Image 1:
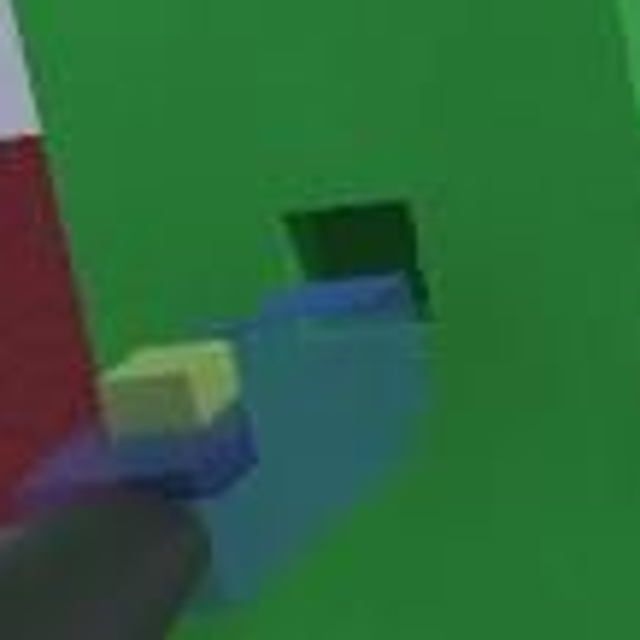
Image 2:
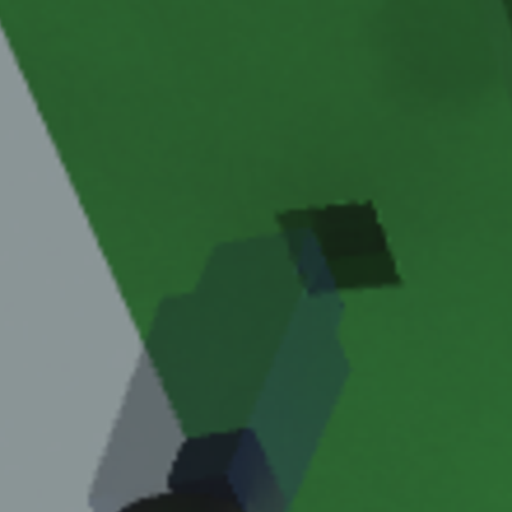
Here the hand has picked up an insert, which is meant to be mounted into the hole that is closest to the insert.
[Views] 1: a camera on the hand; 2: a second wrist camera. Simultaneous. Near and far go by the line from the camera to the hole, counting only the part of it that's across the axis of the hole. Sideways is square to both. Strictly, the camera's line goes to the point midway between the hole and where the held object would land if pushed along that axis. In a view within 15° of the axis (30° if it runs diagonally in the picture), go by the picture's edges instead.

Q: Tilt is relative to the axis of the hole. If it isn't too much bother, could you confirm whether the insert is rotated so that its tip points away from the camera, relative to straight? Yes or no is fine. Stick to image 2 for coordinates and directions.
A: Yes
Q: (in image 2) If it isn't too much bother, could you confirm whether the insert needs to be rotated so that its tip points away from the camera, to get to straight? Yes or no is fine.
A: No
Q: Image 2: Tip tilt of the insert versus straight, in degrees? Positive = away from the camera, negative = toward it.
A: +3°
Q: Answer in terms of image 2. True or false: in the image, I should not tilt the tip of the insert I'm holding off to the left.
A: True
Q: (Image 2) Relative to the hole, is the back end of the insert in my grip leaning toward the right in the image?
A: Yes
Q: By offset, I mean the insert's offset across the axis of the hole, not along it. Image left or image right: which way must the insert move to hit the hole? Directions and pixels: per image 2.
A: Image right
